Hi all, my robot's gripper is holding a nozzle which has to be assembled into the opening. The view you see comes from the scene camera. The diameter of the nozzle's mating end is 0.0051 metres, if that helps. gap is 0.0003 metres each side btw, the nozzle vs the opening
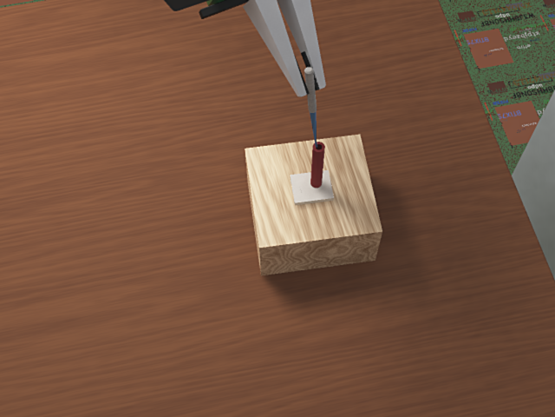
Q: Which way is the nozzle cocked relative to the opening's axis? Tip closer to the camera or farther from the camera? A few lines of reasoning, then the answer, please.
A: If it were straight, the nozzle would be seen about 33° from end-on
It's seen about 37° from end-on
Its top leans 37 - 33 = 4° farther from the camera, so its tip points closer to the camera
Answer: closer
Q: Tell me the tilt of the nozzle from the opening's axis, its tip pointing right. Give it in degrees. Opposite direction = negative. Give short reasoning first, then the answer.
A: Tip at [316, 146]
50 mm back along its center line: [312, 107]
If it were straight, that would be at [318, 111]
The difference has a component of 6.4 px left
At about 1.31 px/mm, that's 6.4 / 1.31 = 4.9 mm
Its top leans asin(4.9 / 50) = 6° that way, so its tip points right
Answer: 6
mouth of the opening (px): [318, 146]
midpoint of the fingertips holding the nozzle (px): [312, 92]
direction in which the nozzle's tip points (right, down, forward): [0.10, 0.53, 0.84]
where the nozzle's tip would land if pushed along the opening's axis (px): [316, 148]
